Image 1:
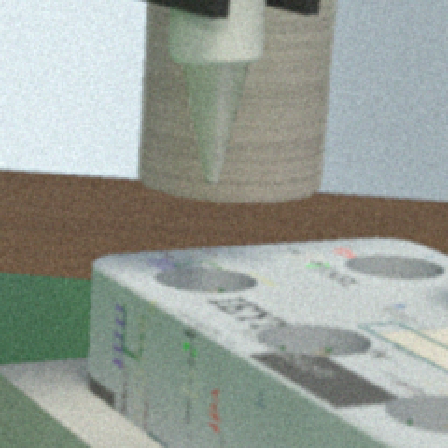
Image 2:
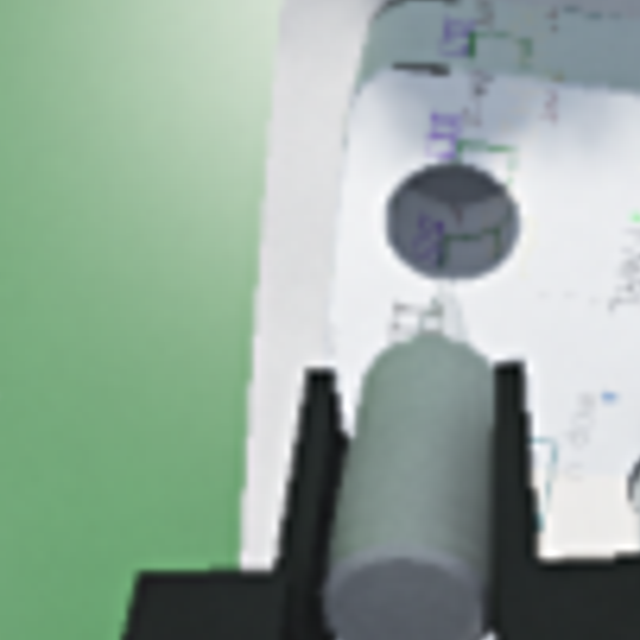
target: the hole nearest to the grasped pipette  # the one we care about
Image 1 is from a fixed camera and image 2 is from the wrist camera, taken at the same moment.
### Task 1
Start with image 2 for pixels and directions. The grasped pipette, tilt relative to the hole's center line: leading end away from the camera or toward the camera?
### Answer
away
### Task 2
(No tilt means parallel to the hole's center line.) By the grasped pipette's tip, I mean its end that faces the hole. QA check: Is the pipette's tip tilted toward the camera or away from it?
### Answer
The tip is tilted 2° away from the camera.
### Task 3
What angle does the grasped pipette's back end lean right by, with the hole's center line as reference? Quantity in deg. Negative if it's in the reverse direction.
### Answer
-1
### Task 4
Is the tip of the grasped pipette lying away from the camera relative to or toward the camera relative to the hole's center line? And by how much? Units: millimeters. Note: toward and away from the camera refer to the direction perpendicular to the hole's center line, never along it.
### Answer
toward, 0.1 mm
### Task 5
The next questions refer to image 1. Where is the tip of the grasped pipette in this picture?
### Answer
(211, 182)
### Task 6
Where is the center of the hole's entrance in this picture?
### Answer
(205, 279)
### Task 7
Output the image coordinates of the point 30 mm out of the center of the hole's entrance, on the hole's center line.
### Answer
(217, 108)
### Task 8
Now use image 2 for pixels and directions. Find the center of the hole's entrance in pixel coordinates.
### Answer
(451, 224)
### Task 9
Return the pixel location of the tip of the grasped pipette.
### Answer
(445, 295)
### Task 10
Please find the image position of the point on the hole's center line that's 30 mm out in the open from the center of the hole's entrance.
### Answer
(440, 357)
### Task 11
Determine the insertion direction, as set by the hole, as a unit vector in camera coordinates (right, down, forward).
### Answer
[-0.02, -0.42, 0.91]
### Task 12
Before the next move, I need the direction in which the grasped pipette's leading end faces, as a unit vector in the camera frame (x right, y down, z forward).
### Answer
[-0.01, -0.39, 0.92]
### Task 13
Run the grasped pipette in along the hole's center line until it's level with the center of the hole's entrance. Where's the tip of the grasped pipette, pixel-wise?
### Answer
(451, 223)
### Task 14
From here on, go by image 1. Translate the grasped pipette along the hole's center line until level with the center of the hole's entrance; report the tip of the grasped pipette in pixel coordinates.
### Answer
(205, 279)
